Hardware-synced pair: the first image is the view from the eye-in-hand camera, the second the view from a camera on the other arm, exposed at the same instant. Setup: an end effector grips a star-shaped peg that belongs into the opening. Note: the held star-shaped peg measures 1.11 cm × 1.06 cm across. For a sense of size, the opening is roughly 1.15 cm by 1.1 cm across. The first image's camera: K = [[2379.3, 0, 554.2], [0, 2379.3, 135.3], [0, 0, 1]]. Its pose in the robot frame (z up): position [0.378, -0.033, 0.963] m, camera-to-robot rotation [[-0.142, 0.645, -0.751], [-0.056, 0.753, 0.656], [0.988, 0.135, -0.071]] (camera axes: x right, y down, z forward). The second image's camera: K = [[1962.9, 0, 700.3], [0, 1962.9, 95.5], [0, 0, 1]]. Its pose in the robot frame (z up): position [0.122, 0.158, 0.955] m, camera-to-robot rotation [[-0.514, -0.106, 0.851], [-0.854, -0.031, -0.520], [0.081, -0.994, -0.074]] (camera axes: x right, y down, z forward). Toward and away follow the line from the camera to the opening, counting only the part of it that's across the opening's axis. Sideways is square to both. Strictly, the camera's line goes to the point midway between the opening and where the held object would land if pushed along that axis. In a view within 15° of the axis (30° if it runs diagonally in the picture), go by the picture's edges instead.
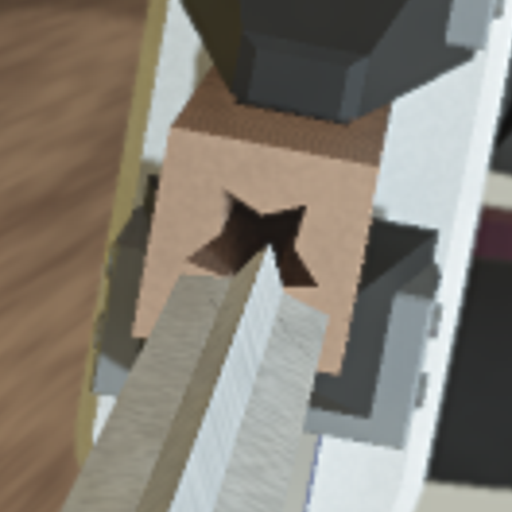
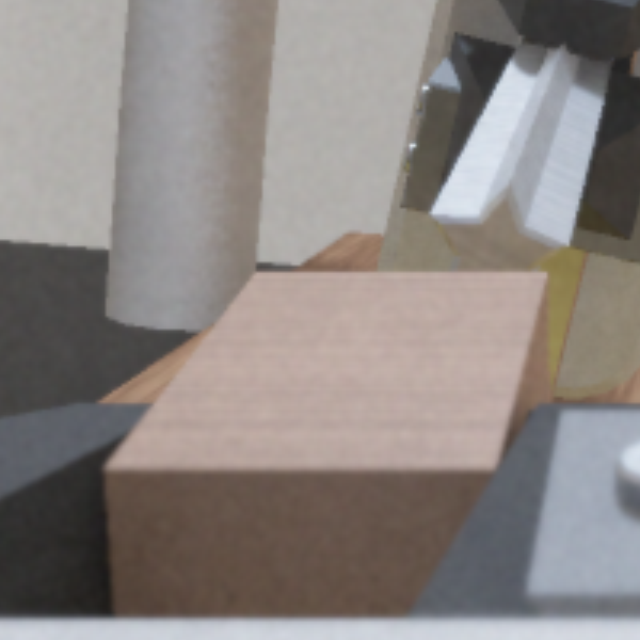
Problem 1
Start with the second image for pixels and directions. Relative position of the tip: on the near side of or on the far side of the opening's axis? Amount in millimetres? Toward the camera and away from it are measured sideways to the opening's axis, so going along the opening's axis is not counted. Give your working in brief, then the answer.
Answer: The second image: tip at (494, 253), opening at (406, 405)
The first image: tip at (248, 316), opening at (255, 252)
Let g be the gap along the axis, d the offset away from the second image's camera, and s the offset to the right in the second image
s ≈ 1.8 mm
In the second image it looks 13.4 mm out along the axis: 0.38 g - 0.93 d + 0.02 s = 13.4
In the first image it looks 4.5 mm out along the axis: 0.25 g + 0.52 d - 0.82 s = 4.5
Solving: g = 29.1 mm, d = -2.5 mm
Final answer: 2.5 mm to the near side
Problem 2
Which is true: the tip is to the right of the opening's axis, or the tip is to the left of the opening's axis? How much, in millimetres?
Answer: 1.8 mm right
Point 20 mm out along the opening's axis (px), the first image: (230, 314)
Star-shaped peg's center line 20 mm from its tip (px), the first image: (218, 398)
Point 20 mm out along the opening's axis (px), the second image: (445, 310)
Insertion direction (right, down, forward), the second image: [0.00, 0.20, -0.98]
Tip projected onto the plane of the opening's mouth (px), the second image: (447, 379)
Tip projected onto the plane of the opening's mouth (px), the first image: (281, 225)
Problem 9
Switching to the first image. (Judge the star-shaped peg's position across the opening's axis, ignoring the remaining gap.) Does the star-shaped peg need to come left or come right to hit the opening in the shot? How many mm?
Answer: Left, 2.3 mm
